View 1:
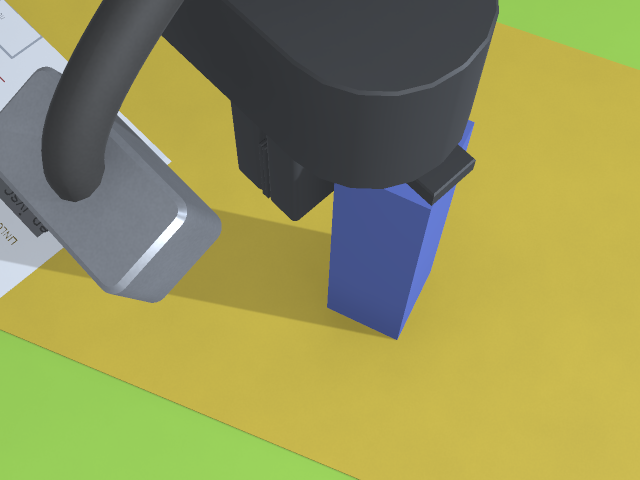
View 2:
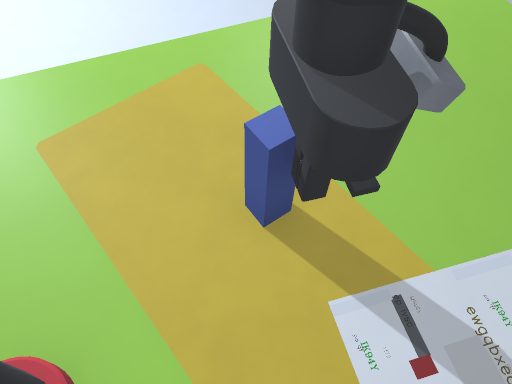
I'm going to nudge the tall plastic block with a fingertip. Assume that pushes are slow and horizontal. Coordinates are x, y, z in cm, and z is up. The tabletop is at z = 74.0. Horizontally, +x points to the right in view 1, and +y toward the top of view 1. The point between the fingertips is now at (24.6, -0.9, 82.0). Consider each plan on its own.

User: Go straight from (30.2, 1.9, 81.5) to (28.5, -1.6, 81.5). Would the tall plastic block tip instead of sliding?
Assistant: Yes.

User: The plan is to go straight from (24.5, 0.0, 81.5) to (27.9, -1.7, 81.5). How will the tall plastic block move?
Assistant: It starts to tip over.

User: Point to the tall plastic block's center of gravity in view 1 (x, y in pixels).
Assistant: (390, 227)

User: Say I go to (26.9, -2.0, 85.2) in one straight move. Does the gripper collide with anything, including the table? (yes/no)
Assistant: yes

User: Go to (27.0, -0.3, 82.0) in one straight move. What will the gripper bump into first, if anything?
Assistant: The tall plastic block

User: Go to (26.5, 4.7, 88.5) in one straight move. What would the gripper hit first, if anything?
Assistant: Nothing

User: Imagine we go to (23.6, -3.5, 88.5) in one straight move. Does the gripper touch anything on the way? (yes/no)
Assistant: no
